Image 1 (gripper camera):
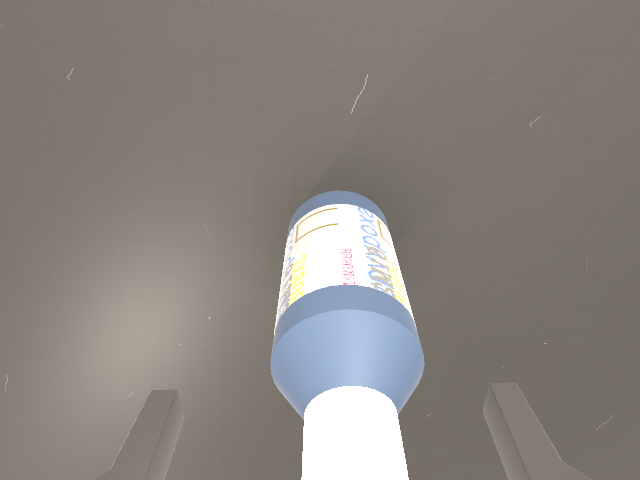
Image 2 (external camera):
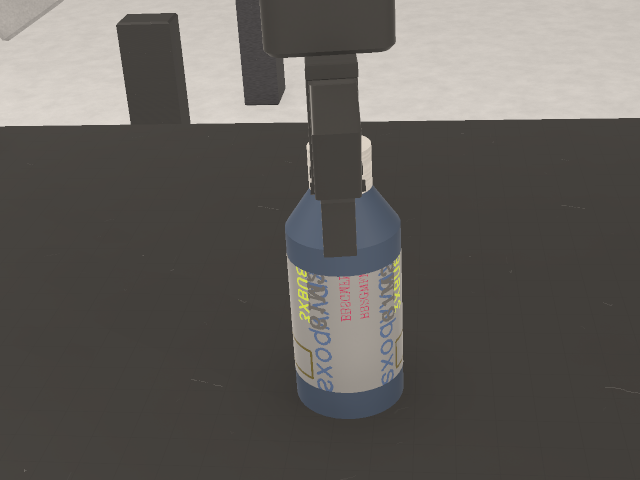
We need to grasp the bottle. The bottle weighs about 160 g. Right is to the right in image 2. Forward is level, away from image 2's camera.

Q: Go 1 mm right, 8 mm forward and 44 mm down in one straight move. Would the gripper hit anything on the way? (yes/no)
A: no
